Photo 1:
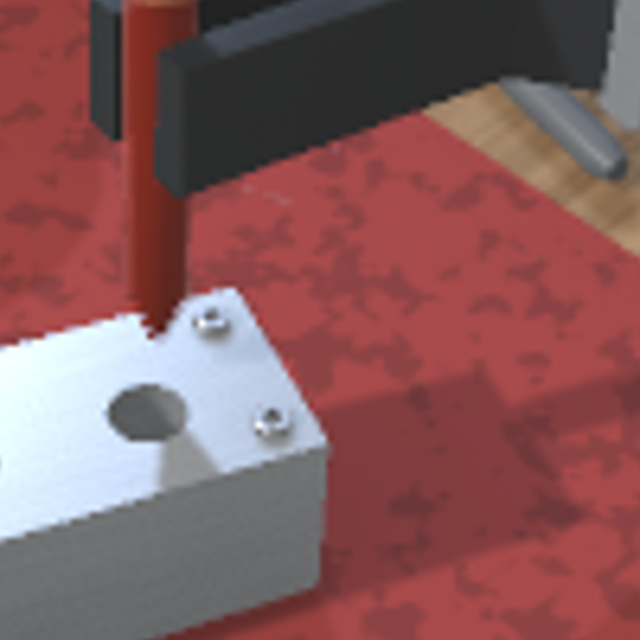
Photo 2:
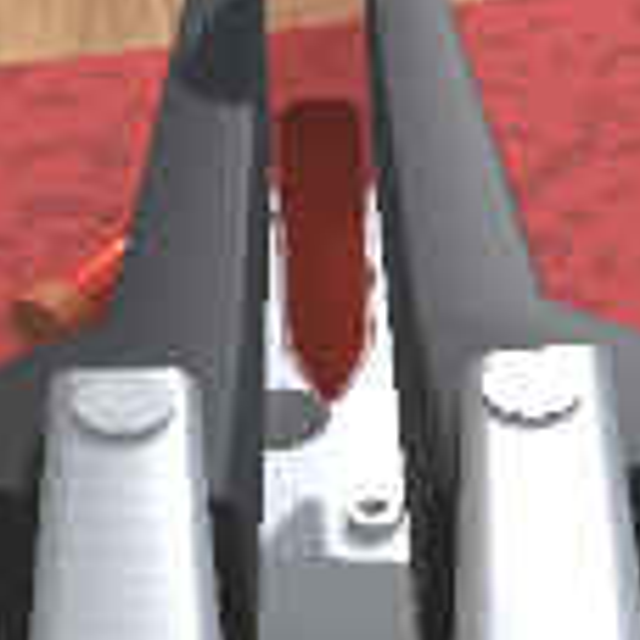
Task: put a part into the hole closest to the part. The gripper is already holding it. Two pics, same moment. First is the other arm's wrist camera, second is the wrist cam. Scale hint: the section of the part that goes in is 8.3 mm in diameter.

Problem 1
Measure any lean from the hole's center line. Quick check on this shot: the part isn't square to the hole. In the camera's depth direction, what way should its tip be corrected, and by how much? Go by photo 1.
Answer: Away from the camera, 4°
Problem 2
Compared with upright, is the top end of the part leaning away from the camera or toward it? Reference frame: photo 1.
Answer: away
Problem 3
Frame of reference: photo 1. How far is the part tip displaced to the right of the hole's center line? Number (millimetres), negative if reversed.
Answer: 1.1
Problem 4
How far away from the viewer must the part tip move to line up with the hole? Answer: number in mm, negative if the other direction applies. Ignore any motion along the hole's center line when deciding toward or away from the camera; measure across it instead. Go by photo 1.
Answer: -7.7
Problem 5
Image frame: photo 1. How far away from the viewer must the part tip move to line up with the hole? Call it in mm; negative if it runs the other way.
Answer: -7.7
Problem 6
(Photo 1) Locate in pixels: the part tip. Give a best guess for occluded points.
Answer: [157, 337]
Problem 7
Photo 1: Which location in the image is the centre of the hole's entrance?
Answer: [147, 413]
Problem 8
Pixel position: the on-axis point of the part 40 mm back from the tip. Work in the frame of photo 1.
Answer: [161, 80]
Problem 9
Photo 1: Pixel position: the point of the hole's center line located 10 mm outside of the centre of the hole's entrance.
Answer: [148, 358]
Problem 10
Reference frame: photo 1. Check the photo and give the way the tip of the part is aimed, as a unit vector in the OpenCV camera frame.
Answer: [-0.11, 0.78, 0.62]
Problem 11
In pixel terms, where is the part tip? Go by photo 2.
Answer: [330, 401]
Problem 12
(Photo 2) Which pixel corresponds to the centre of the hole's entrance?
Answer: [275, 419]
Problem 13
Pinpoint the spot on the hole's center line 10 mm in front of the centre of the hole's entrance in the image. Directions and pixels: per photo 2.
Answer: [265, 343]
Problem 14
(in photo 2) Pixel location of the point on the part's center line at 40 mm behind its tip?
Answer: [316, 46]
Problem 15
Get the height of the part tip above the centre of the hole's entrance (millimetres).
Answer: 6.1 mm
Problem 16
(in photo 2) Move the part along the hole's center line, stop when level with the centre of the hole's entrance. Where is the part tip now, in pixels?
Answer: [336, 447]
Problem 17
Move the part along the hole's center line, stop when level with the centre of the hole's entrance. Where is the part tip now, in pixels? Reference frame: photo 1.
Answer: [157, 370]
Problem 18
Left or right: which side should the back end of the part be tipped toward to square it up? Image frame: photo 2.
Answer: Left
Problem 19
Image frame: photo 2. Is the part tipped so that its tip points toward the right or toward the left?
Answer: Its tip points toward the left.
